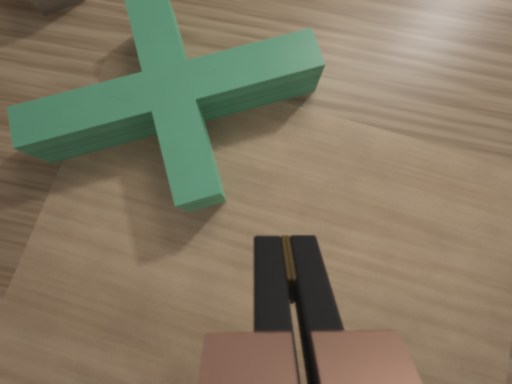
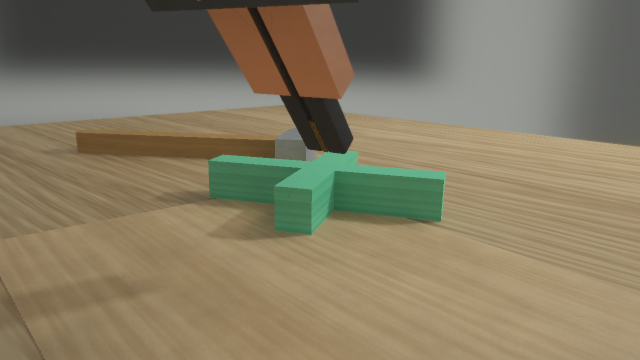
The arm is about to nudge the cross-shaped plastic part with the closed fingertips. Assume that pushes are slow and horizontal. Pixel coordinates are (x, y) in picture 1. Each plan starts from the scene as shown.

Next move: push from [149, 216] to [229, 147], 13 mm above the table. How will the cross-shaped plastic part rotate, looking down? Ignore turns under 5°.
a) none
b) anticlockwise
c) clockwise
b

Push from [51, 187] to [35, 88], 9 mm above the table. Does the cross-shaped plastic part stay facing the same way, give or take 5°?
No.

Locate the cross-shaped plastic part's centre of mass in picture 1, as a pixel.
[175, 98]

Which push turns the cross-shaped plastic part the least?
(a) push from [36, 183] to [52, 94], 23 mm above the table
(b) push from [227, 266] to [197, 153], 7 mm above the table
(b)

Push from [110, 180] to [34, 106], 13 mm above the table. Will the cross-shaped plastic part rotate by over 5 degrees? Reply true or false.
true

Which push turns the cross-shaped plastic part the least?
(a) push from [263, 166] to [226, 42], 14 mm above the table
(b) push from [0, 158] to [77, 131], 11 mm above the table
(b)
